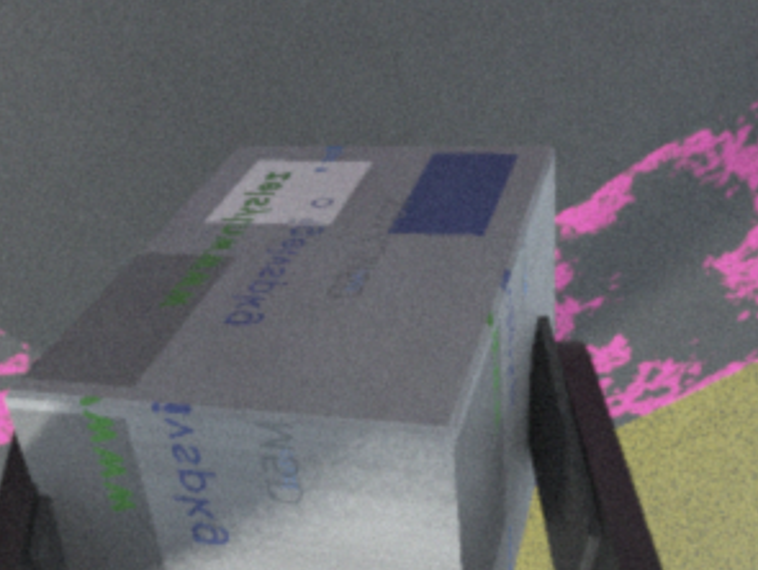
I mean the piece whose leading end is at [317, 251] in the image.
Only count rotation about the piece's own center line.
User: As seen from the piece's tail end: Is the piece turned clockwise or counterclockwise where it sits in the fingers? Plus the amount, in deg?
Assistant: counterclockwise, 19 degrees
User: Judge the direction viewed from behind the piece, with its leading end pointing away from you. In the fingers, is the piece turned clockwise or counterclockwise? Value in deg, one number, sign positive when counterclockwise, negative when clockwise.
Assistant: 19
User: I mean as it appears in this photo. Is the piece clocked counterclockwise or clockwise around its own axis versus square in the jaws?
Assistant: clockwise
